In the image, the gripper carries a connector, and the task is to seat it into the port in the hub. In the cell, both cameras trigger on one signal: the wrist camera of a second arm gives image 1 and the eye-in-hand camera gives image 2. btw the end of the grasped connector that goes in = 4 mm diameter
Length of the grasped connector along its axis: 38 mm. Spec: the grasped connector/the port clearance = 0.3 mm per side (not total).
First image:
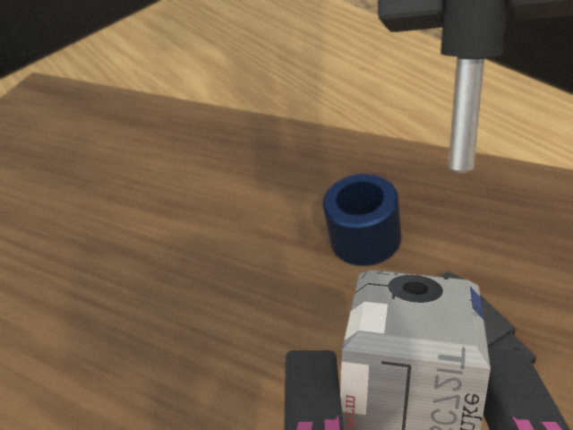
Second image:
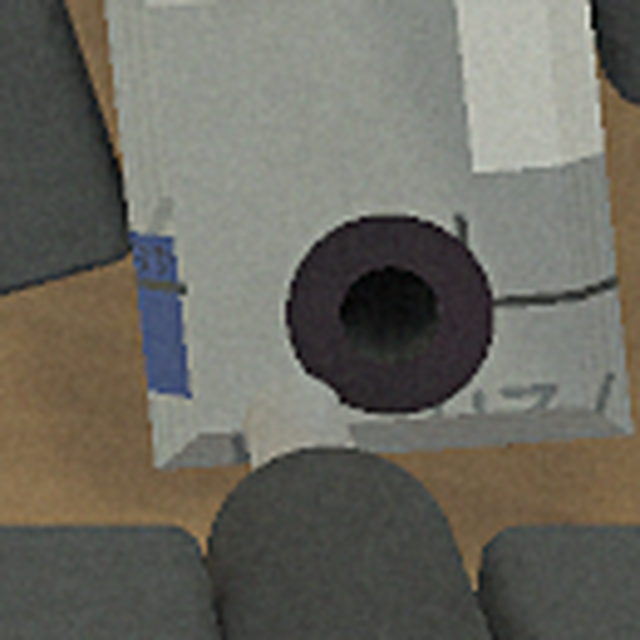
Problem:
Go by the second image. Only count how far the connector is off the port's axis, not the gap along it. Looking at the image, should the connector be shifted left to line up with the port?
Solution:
No

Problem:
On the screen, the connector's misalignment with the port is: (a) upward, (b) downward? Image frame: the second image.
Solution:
(a) upward

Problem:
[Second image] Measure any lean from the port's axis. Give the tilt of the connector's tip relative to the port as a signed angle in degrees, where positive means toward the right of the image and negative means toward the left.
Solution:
-2°
